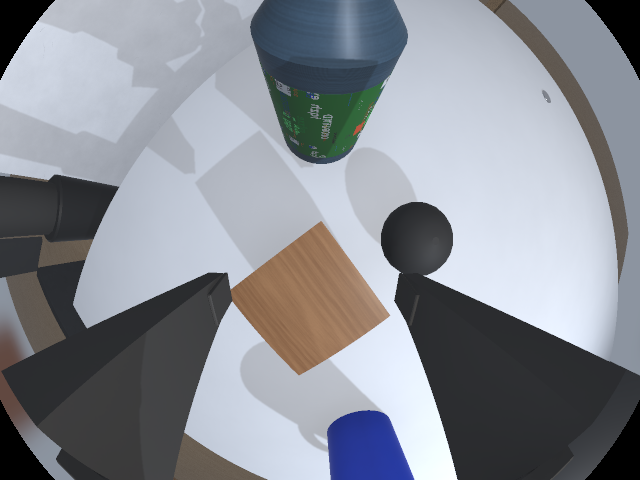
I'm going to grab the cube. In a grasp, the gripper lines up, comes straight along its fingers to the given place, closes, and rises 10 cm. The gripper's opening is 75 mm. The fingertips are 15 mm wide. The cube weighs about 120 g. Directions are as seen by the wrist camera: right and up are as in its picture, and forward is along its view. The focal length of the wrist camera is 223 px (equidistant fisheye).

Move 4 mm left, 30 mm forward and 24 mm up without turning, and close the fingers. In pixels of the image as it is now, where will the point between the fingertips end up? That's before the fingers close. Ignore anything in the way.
(308, 234)

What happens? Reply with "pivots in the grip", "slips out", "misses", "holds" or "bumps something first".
slips out
